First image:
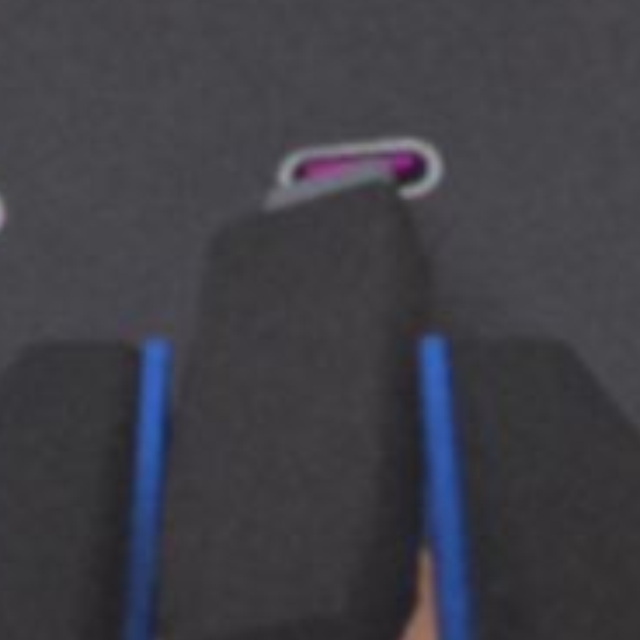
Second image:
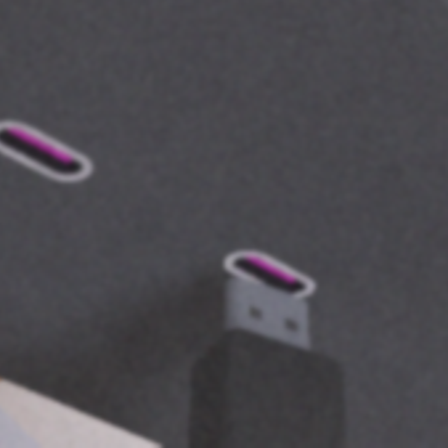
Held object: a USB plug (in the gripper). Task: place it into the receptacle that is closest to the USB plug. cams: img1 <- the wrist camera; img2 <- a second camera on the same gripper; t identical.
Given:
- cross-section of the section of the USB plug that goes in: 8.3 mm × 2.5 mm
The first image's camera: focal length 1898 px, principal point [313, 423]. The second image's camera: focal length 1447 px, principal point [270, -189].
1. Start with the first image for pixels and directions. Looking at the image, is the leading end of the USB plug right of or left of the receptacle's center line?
Left
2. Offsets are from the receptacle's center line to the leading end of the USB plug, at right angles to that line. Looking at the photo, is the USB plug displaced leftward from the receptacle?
Yes
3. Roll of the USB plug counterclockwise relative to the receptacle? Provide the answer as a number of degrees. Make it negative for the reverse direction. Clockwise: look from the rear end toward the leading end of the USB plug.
15
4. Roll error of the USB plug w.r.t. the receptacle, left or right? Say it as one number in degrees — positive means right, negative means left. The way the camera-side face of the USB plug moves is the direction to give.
-15
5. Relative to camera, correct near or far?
Far
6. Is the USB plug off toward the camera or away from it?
toward
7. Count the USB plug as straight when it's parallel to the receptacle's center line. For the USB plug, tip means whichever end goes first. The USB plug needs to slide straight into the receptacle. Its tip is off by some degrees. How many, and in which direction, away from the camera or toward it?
5 degrees, away from the camera.
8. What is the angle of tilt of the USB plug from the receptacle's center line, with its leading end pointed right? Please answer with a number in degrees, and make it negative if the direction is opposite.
5
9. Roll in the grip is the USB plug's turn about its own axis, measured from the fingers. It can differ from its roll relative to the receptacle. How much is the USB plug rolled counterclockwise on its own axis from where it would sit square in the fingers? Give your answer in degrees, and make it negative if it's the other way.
21
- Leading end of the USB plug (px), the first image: [330, 188]
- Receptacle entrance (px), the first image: [360, 172]
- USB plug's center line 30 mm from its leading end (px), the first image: [291, 510]
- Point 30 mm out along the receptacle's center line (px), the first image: [377, 521]
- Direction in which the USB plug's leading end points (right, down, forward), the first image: [0.07, -0.62, 0.78]
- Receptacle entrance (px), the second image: [269, 274]
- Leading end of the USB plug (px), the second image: [265, 293]
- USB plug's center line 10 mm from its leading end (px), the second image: [267, 396]
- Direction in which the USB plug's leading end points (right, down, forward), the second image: [-0.02, -0.61, 0.79]
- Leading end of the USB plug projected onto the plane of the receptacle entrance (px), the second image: [265, 263]
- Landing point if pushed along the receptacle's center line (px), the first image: [329, 160]
